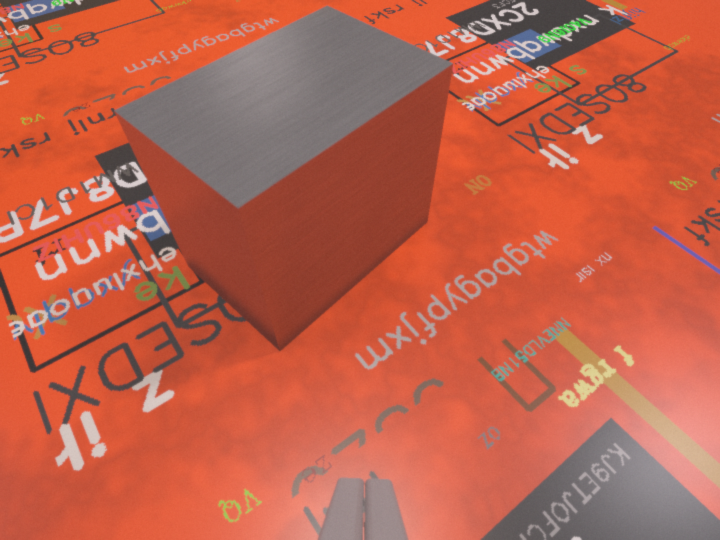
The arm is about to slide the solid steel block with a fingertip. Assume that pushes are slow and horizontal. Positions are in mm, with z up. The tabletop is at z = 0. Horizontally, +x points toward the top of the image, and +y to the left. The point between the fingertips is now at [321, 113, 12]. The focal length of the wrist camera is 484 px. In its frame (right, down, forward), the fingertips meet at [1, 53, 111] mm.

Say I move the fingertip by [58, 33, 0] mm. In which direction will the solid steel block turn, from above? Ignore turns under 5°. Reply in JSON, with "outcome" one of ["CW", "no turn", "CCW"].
{"outcome": "CW"}

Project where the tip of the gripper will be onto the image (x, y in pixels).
[253, 290]

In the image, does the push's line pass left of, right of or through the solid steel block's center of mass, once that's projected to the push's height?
Left of it

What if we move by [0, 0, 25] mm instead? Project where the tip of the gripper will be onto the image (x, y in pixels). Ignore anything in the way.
[364, 471]
